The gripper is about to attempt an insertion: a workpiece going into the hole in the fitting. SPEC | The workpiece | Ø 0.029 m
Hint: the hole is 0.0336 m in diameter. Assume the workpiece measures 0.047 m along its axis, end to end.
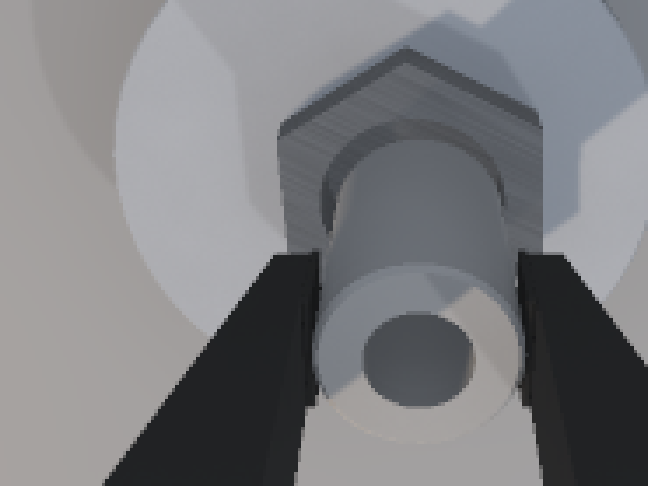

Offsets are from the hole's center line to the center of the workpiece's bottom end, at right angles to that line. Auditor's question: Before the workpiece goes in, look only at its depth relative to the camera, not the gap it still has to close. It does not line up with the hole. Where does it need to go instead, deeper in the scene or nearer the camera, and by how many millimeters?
Deeper in the scene, 1.1 mm
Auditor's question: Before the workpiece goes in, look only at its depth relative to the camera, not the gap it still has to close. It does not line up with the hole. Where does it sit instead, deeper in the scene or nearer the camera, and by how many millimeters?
Nearer the camera, 1.1 mm
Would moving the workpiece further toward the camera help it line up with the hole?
No
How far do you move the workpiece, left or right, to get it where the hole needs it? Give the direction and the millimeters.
1.1 mm left
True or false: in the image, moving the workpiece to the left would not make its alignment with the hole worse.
True
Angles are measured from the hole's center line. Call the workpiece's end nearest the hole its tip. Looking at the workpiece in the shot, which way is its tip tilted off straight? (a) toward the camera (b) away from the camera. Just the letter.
b
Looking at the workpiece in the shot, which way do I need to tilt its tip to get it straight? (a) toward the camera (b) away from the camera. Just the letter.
a
